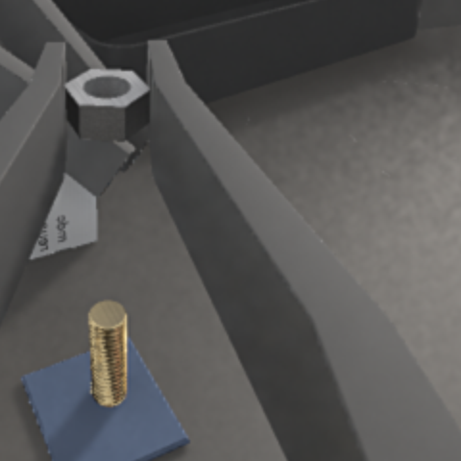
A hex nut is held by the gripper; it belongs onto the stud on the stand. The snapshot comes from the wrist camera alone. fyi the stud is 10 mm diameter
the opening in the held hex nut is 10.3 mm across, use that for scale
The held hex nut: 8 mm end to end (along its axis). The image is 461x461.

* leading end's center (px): (107, 121)
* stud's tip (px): (107, 313)
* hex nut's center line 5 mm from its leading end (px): (107, 101)
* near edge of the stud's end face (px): (108, 328)
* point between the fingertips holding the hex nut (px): (107, 86)
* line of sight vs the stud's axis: 44.5°
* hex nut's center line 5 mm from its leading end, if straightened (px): (107, 101)
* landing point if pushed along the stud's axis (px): (110, 331)
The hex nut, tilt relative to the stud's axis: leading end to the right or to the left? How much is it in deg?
0.0°
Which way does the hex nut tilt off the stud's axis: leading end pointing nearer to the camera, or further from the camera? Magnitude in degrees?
0.0°
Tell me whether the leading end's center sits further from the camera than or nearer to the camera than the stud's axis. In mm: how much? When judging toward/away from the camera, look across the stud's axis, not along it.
5.8 mm nearer
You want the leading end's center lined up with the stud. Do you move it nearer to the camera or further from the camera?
further
